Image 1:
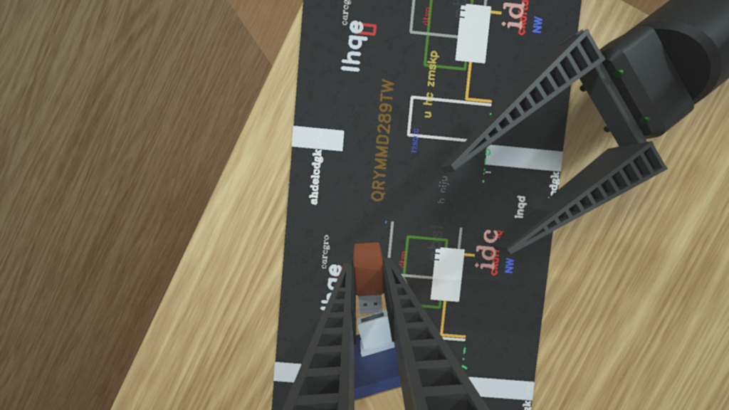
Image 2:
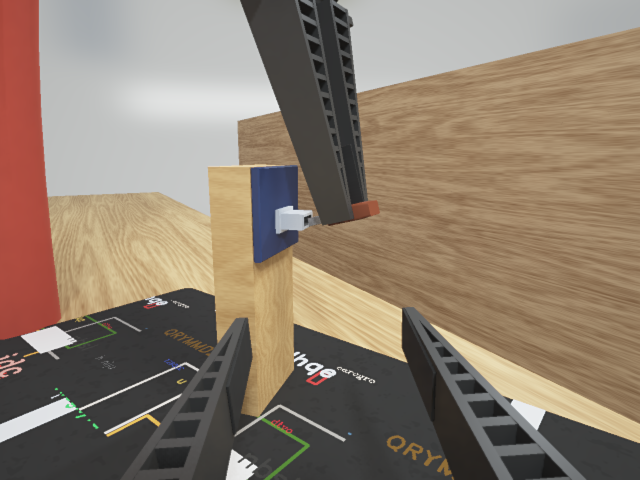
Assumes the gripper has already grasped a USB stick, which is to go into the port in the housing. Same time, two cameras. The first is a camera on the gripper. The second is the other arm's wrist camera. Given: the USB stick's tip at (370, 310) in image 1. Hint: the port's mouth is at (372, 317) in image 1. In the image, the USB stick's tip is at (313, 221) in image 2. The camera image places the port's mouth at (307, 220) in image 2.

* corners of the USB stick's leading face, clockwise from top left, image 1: (359, 308), (381, 307), (382, 312), (359, 314)
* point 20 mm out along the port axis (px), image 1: (361, 281)
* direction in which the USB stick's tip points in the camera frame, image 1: [0.05, 0.95, 0.31]
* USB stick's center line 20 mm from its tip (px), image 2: (344, 214)
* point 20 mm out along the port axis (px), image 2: (342, 222)
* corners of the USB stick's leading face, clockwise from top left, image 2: (307, 218), (318, 215), (320, 223), (309, 226)
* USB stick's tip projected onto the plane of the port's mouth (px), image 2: (307, 220)
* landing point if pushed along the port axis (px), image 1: (372, 317)
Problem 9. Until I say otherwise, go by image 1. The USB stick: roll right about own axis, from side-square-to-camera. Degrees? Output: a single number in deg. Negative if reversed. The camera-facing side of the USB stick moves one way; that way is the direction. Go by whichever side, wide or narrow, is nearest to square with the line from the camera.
1
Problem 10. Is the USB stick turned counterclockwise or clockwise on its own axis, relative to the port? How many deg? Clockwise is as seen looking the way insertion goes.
2 deg clockwise
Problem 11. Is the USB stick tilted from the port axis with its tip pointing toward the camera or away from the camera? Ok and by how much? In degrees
16 deg away
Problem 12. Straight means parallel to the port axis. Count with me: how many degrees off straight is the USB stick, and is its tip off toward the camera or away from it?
16 degrees, away from the camera.
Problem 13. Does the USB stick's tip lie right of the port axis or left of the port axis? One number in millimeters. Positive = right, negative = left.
0.2
